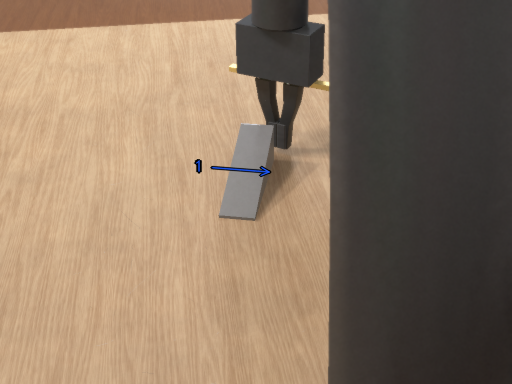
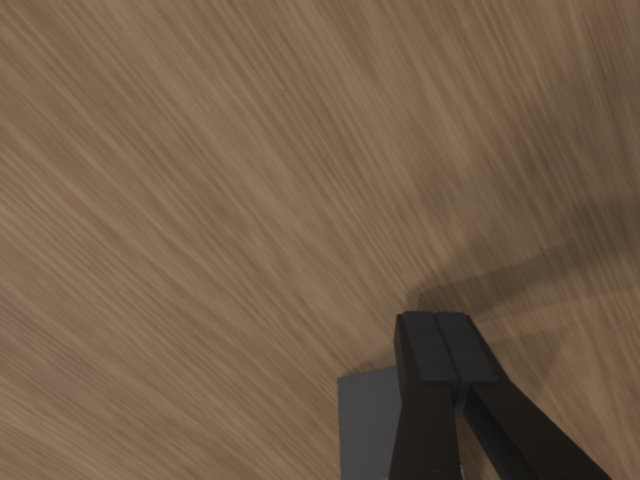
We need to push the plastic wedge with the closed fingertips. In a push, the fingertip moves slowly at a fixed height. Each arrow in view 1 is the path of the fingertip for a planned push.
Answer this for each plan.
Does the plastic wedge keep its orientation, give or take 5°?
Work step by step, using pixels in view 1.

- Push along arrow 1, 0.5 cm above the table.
Center of mass: (250, 166)
Path: (212, 167) to (269, 172)
Looking along the push, its line passes 0.7 cm left of the center of mass.
Pushing on the left turns it clockwise.
Answer: No.
